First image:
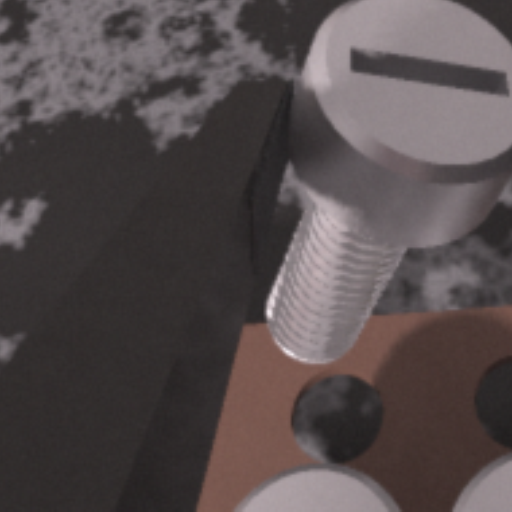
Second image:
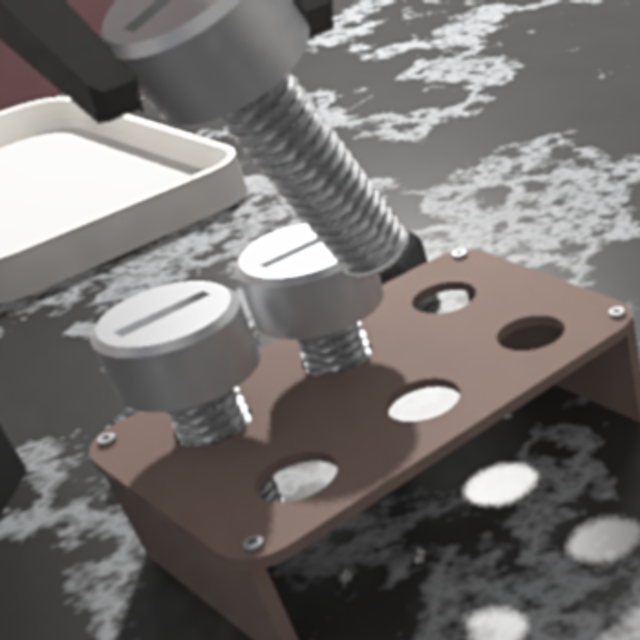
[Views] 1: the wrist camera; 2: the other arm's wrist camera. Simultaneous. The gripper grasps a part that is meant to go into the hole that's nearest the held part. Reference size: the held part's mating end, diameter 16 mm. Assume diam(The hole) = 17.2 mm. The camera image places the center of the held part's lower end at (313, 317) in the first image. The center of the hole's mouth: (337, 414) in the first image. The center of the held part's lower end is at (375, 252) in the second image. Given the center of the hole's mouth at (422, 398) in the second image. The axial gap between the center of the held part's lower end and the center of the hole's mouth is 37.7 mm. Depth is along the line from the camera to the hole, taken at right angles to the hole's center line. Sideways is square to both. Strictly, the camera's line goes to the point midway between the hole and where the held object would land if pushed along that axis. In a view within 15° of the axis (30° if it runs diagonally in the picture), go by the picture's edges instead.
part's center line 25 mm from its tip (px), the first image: (353, 233)
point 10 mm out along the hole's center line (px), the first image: (331, 389)
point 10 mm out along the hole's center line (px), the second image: (411, 362)
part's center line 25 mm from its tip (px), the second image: (306, 162)
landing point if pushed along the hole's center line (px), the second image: (419, 398)
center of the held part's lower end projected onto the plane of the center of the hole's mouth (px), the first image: (339, 417)

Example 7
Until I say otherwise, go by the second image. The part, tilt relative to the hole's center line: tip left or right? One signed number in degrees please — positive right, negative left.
18

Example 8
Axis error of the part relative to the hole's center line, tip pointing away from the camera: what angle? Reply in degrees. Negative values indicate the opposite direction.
11

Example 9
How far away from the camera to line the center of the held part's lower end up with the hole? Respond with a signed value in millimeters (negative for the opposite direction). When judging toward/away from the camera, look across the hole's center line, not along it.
0
